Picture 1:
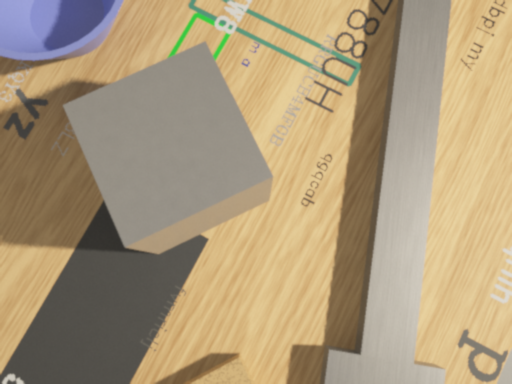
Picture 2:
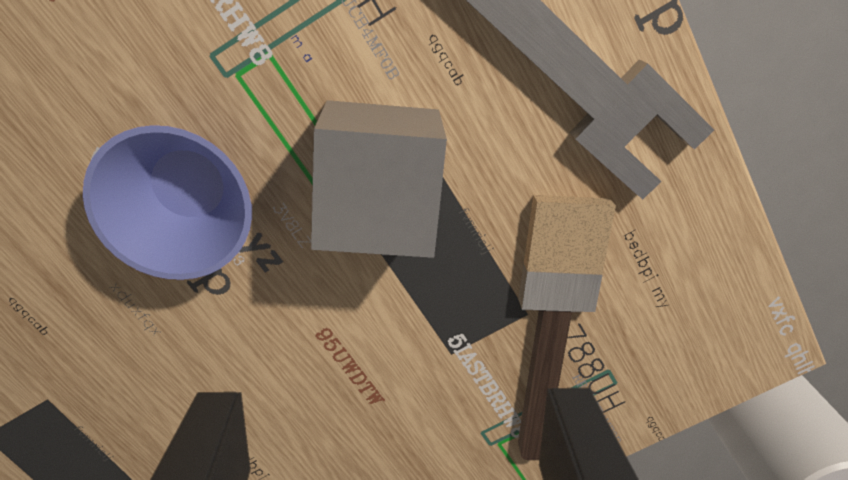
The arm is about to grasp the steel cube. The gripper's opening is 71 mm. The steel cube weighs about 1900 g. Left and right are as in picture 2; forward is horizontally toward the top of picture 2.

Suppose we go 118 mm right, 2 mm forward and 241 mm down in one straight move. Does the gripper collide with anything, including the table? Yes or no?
Yes
